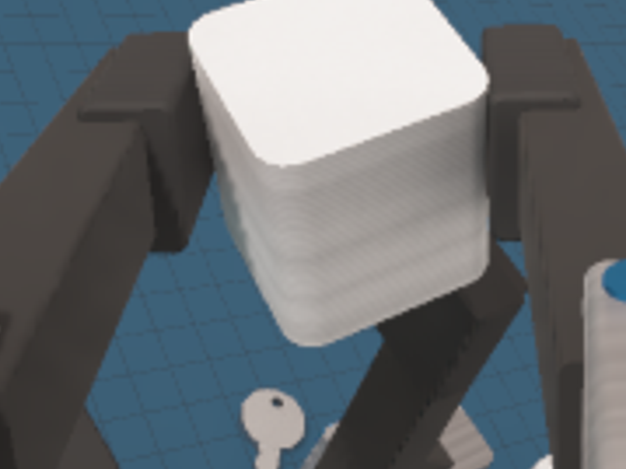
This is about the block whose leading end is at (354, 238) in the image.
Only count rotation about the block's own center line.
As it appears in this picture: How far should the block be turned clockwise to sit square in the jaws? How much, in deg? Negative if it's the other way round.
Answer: 26
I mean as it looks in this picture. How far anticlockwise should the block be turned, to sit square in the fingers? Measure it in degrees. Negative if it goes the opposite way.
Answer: -26
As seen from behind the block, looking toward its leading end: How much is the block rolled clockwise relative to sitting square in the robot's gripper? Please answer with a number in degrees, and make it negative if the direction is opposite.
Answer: -26
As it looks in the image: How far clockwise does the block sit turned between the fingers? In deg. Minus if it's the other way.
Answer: -26
